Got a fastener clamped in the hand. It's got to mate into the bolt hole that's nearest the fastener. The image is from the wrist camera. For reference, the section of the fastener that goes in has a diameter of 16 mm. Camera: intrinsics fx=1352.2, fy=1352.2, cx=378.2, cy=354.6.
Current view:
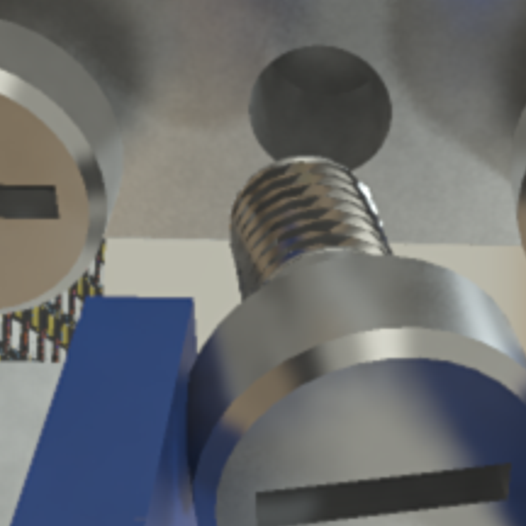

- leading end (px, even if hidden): (299, 218)
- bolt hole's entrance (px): (320, 113)
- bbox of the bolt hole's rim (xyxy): [249, 45, 391, 176]
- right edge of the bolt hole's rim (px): (391, 120)
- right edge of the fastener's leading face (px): (365, 219)
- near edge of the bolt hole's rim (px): (327, 45)
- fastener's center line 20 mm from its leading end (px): (331, 320)
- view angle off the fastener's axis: 30.4 degrees
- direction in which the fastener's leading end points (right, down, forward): [-0.20, -0.57, 0.80]
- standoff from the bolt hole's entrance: 18.1 mm
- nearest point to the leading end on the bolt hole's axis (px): (313, 187)

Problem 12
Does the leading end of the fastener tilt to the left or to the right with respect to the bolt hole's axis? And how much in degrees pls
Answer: left, 11.5 degrees

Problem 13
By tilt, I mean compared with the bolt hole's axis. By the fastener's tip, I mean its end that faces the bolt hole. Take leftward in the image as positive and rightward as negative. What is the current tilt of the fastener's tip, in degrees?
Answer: 11.5°

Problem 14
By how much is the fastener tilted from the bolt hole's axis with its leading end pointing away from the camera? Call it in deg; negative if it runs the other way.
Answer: 1.4

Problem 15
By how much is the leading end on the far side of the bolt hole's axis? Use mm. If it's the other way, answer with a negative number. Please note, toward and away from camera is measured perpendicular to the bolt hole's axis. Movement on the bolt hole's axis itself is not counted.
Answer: 4.0
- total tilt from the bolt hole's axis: 11.6 degrees
